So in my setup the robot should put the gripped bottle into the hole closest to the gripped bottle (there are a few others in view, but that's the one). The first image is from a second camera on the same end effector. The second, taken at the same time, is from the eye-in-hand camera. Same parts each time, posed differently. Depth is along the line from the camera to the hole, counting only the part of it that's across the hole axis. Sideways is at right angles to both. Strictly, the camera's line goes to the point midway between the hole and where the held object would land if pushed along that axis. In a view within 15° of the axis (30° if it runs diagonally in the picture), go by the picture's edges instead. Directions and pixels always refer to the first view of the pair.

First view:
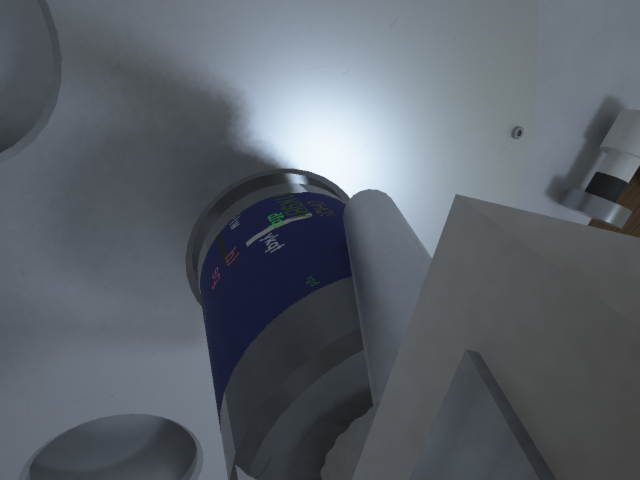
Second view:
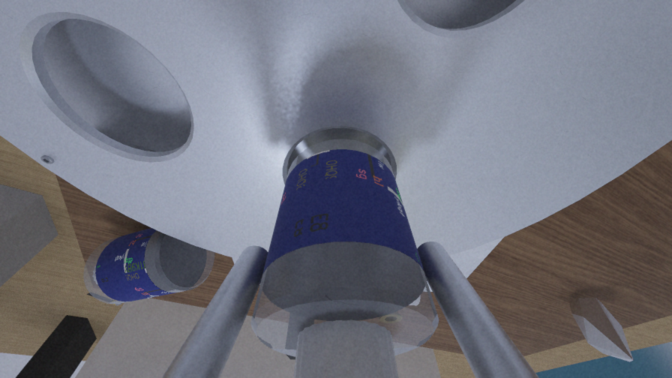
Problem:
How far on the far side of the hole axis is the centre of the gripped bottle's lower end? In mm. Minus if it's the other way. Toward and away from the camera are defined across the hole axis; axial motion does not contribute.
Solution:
-0.2
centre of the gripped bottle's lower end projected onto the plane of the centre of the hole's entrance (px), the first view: [281, 257]
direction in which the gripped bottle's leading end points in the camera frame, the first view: [-0.34, -0.40, 0.85]

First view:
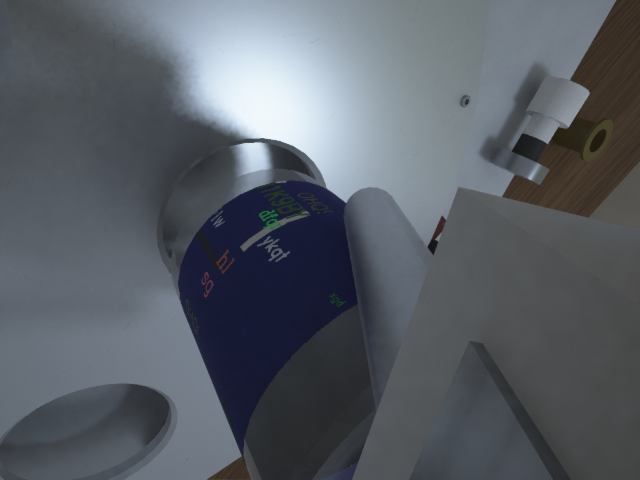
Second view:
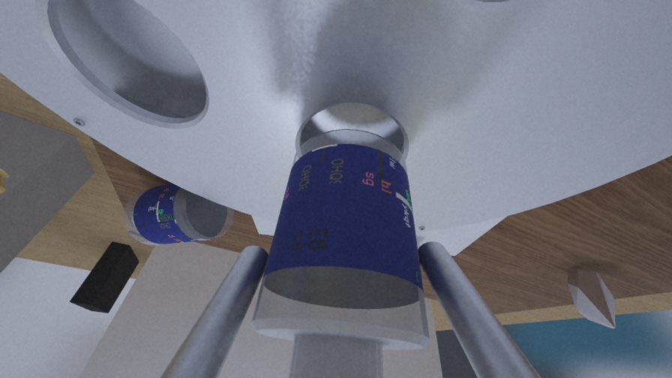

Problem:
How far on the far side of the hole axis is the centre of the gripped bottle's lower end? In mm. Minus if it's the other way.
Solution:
-1.6
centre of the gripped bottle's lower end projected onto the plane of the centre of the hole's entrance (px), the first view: [243, 226]
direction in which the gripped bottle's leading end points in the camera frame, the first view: [-0.50, -0.49, 0.71]

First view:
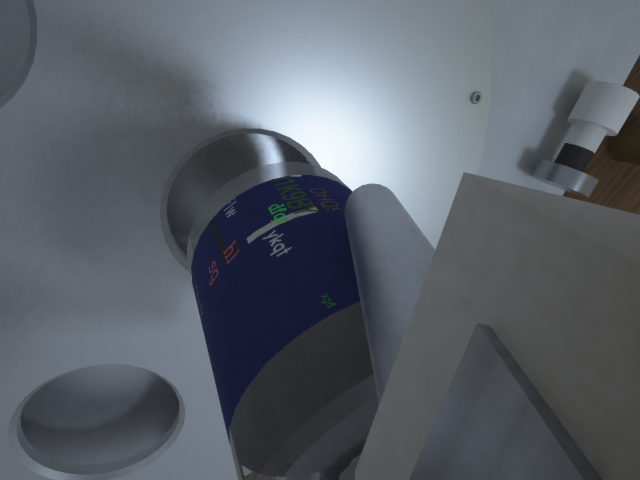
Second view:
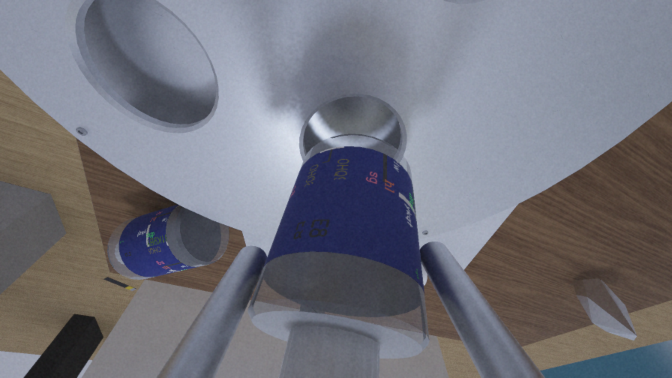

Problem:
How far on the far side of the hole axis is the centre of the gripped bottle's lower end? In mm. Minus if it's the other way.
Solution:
2.3
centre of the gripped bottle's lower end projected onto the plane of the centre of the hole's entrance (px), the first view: [262, 216]
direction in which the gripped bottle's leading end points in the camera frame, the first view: [-0.39, -0.54, 0.75]
